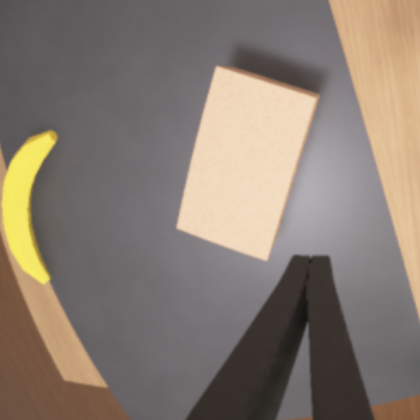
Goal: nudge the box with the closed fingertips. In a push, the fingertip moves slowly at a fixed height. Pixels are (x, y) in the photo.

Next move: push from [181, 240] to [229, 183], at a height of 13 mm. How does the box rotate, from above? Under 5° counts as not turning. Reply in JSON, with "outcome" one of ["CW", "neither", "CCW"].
{"outcome": "neither"}
